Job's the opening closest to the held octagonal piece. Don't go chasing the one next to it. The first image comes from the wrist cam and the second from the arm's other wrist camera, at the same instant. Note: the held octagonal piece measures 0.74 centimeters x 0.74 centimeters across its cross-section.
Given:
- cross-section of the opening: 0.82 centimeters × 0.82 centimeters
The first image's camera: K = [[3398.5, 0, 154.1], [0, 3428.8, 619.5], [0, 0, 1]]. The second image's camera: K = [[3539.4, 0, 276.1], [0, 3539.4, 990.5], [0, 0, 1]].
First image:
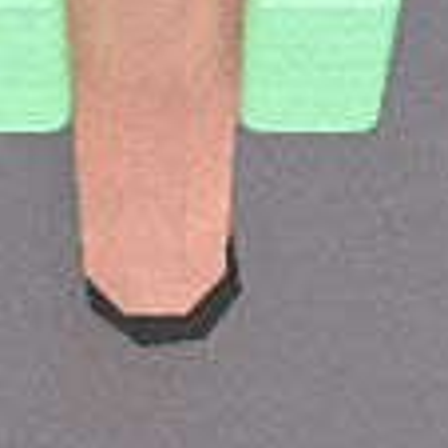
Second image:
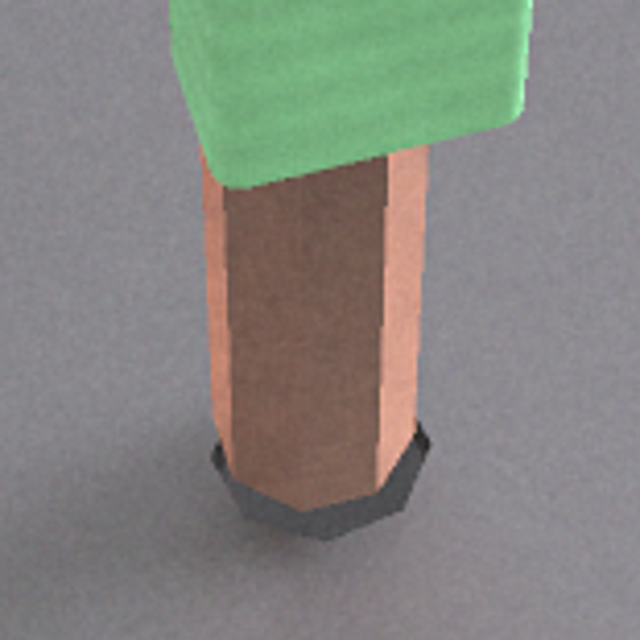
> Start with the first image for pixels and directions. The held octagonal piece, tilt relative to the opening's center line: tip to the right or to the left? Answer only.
Right
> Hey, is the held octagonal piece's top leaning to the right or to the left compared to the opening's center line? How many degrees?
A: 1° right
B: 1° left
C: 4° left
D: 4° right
C
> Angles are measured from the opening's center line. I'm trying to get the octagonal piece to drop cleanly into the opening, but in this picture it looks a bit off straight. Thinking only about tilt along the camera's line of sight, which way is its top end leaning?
Toward the camera
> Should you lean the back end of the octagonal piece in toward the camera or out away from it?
away
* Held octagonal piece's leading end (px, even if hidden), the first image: (154, 249)
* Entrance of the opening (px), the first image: (161, 269)
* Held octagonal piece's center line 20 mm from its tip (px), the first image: (154, 123)
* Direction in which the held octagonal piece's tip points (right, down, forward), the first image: [0.00, 0.19, 0.98]
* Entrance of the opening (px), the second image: (321, 450)
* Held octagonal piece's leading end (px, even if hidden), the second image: (312, 432)
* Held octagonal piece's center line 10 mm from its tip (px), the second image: (313, 284)
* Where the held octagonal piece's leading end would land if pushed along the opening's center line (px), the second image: (315, 463)
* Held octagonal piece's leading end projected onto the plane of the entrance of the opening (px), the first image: (151, 262)
